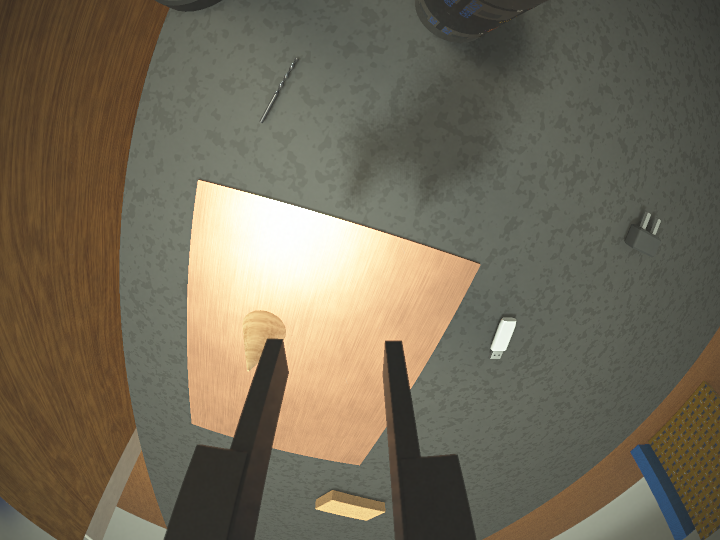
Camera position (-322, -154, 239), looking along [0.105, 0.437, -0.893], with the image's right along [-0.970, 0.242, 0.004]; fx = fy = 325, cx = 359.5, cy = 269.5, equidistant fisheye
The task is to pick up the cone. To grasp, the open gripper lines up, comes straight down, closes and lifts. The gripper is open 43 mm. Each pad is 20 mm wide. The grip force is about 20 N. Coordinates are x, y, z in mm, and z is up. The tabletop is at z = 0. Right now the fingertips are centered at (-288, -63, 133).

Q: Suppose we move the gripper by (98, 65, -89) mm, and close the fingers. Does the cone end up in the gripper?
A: Yes

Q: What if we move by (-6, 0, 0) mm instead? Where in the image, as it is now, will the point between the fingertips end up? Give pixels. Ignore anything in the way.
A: (346, 354)

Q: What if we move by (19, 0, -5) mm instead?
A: (295, 355)
